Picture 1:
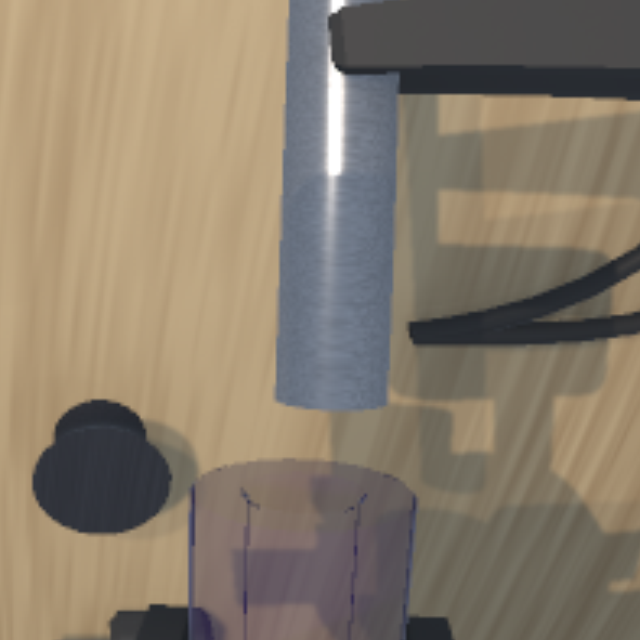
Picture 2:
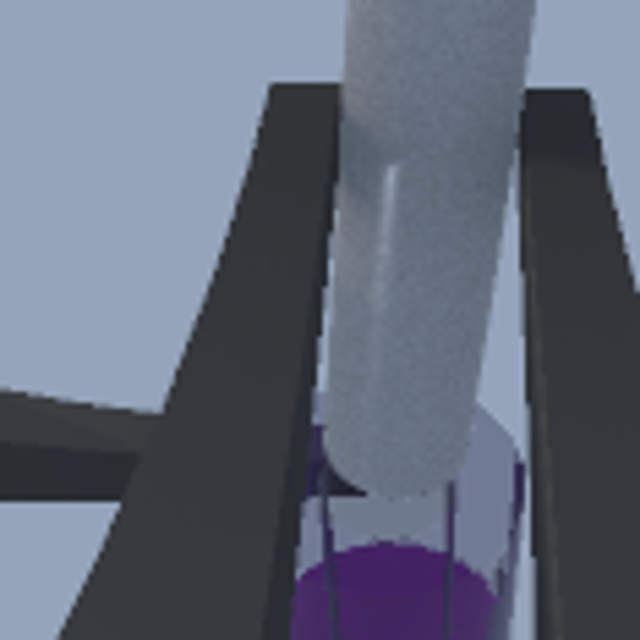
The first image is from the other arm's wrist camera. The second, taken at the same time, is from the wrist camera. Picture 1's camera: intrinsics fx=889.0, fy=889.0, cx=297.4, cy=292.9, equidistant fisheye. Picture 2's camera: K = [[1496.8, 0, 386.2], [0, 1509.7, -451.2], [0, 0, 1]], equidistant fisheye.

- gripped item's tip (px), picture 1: (331, 401)
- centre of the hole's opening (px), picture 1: (303, 491)
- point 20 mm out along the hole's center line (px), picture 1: (310, 334)
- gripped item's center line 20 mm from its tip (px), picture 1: (337, 239)
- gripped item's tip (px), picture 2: (396, 440)
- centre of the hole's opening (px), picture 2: (387, 480)
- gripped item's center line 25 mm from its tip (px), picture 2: (413, 276)
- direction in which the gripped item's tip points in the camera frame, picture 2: [-0.06, 0.93, 0.35]
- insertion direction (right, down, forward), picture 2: [0.01, 0.93, 0.36]
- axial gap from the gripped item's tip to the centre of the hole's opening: 11.6 mm
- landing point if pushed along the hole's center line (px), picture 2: (397, 502)
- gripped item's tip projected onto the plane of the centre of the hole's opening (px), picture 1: (326, 489)

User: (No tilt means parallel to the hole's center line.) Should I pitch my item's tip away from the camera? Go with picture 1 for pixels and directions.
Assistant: Yes.

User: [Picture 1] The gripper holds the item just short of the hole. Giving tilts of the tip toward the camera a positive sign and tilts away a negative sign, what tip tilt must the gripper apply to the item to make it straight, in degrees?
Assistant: -4°

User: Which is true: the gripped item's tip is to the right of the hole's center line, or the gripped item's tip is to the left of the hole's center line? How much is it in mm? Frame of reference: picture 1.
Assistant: 2.9 mm right

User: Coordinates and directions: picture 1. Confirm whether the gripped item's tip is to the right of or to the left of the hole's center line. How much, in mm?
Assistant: 2.9 mm right

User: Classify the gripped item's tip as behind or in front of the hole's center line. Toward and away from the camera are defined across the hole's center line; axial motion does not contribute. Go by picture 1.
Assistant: behind

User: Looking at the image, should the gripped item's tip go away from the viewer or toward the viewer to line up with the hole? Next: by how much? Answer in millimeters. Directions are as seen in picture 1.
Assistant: 1.2 mm toward

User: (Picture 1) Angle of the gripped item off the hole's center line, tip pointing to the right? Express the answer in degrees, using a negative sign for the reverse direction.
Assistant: 0
